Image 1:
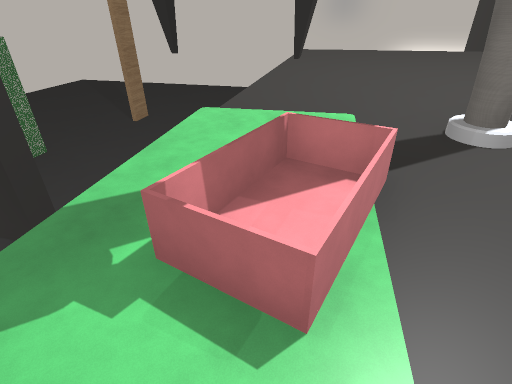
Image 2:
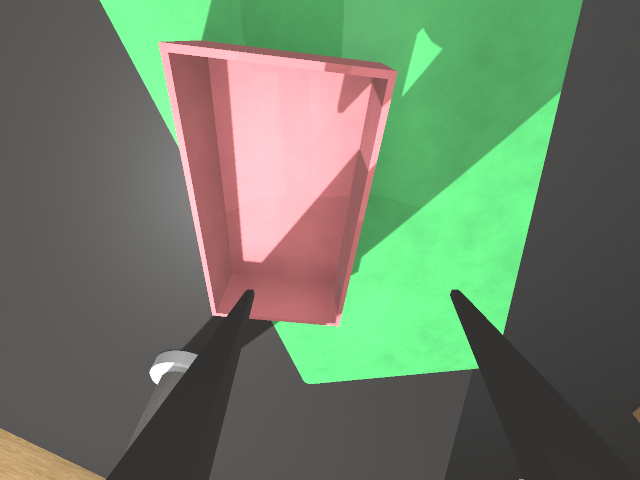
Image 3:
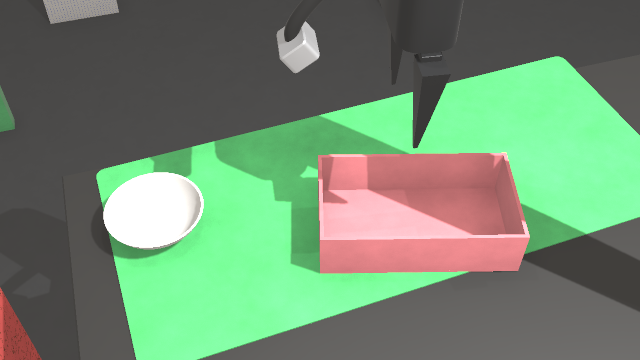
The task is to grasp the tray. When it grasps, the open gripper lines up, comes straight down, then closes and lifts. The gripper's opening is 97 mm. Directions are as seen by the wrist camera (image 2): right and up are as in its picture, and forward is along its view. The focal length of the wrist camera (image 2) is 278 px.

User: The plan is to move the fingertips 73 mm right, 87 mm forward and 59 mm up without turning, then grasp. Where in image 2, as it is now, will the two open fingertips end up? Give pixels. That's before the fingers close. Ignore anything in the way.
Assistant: (369, 199) and (490, 198)

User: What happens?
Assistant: A finger hits the tray on the way in.
